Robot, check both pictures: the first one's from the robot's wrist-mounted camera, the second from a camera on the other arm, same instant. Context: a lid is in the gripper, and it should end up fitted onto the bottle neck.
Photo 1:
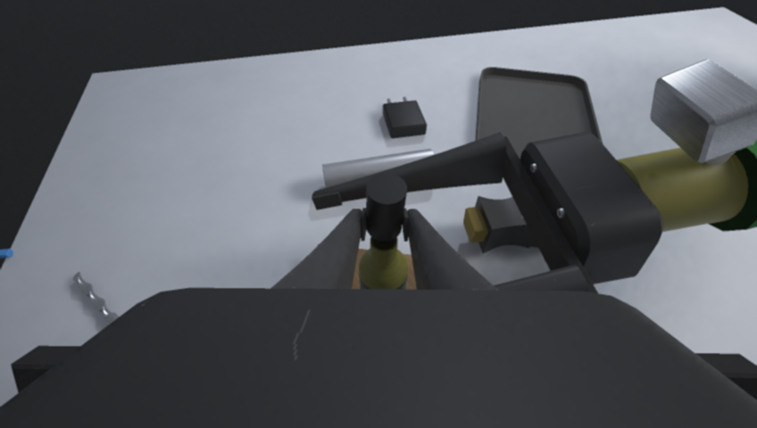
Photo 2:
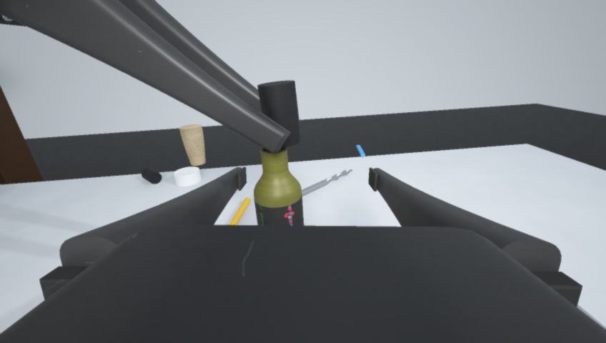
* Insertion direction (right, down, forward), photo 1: [0.00, 0.64, 0.77]
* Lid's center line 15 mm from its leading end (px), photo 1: (385, 207)
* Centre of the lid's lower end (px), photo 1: (383, 226)
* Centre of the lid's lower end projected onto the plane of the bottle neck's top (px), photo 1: (383, 230)
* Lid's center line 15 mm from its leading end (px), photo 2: (280, 112)
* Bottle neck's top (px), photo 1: (383, 240)
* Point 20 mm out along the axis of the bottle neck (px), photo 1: (384, 214)
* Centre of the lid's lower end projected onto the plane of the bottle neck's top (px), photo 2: (284, 148)
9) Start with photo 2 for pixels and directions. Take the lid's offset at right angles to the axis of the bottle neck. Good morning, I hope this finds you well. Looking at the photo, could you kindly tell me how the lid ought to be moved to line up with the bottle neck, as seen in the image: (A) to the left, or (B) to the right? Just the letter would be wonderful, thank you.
A
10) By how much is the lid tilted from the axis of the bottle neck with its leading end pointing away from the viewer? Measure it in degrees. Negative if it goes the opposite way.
1
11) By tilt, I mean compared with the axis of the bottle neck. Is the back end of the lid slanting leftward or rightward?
It slants leftward.
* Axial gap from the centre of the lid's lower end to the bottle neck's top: 3.4 mm
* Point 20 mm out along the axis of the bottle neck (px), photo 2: (269, 109)
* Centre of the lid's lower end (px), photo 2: (284, 142)
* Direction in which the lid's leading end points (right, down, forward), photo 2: [0.10, 0.91, 0.40]
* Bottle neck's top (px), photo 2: (273, 148)
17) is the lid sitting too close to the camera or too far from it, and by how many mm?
too close to the camera, 1.5 mm
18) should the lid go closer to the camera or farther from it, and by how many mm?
farther from the camera, 1.5 mm
